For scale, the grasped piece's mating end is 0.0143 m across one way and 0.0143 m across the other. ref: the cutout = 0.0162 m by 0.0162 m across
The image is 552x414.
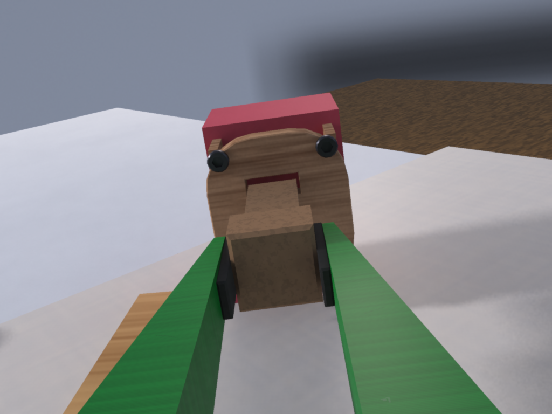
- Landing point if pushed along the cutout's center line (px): [275, 201]
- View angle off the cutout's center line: 19 degrees
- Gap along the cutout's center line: 2 mm
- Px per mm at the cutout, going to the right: 3.3
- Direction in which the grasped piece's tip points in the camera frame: [0.00, -0.34, 0.94]
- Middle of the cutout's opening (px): [275, 201]
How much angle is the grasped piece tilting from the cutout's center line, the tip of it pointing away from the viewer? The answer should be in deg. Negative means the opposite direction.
0
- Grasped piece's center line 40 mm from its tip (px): [275, 258]
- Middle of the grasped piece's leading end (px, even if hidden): [275, 203]
